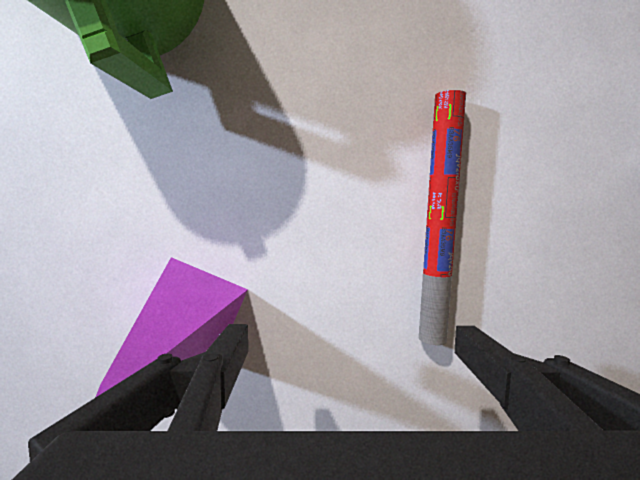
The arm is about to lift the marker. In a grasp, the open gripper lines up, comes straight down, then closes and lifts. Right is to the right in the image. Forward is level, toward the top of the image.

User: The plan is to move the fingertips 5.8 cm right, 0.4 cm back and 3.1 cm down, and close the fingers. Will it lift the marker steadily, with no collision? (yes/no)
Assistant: no

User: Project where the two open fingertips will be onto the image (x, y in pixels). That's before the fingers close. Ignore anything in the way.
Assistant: (367, 320) and (537, 322)

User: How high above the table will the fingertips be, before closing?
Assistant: 2.7 cm
